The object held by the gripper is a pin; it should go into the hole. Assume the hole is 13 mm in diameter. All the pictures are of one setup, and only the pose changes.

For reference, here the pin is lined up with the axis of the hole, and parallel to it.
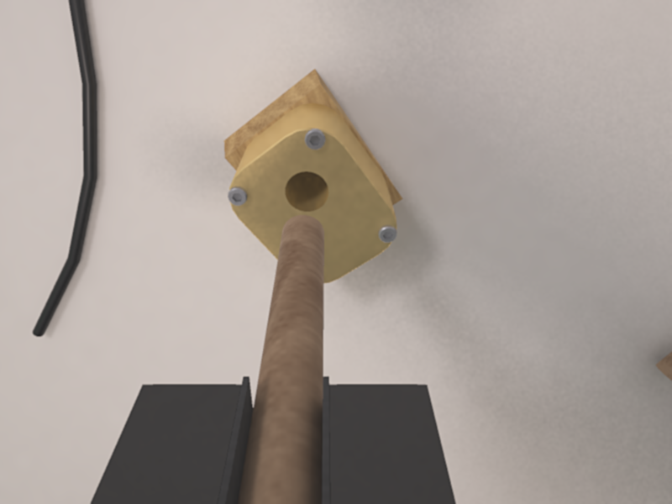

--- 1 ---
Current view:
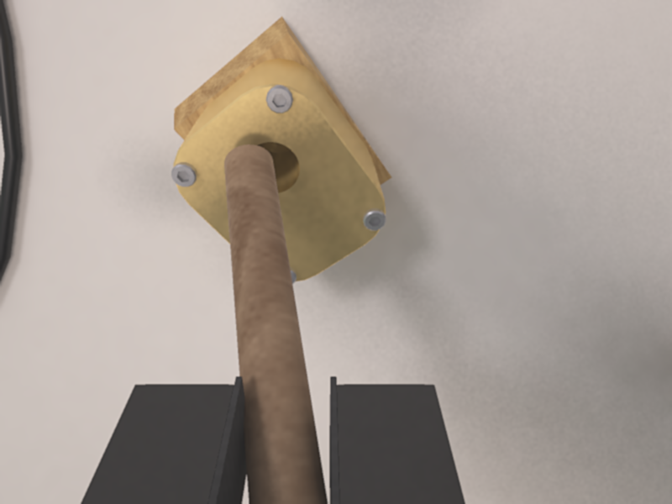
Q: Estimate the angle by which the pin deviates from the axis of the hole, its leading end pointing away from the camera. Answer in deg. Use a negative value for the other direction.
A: -18

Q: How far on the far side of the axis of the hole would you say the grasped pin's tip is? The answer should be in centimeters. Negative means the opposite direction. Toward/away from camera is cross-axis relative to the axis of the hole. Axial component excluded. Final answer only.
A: -0.3

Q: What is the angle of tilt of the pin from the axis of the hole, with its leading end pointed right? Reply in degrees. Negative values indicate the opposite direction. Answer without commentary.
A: -13
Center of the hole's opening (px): (272, 168)

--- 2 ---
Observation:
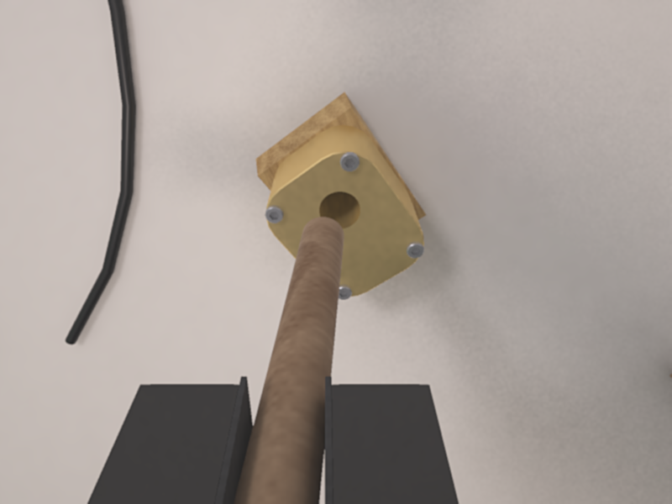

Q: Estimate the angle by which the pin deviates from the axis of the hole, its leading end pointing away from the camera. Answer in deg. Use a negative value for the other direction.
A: 0

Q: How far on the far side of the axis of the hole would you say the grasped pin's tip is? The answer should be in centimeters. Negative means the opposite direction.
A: -0.7

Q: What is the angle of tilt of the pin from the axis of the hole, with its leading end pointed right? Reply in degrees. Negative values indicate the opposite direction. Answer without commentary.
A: 4
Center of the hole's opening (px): (339, 210)

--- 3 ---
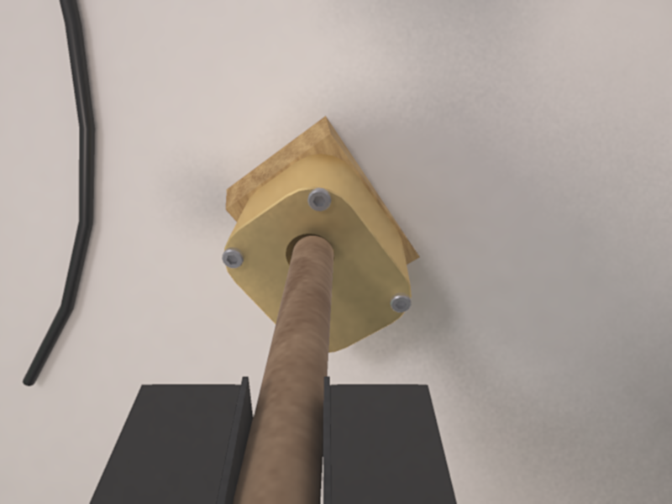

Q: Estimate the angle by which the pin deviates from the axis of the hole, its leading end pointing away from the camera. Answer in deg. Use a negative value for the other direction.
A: 4

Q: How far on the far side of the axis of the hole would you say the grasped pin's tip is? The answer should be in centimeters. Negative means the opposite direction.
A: -0.2

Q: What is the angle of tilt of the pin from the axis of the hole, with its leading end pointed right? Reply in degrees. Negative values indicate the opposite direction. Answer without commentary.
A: 0
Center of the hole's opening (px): (310, 255)

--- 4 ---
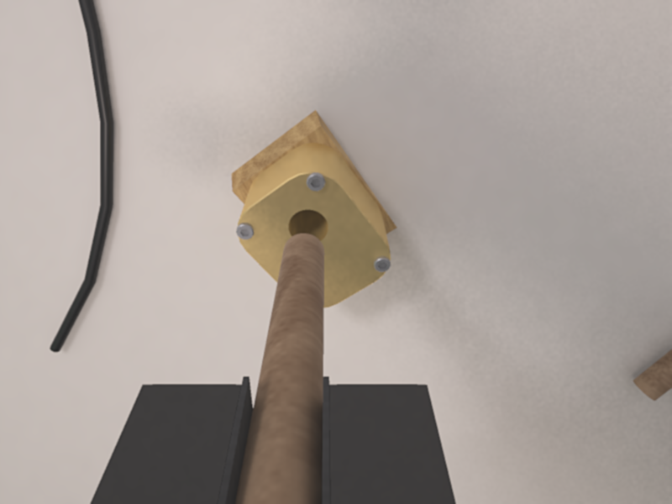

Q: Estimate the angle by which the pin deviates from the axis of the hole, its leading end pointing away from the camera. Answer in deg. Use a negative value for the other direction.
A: 6

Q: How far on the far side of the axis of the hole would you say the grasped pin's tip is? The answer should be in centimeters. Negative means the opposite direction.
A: -1.0

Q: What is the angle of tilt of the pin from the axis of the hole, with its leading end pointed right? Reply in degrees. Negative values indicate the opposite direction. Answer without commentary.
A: 1
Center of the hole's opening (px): (308, 227)
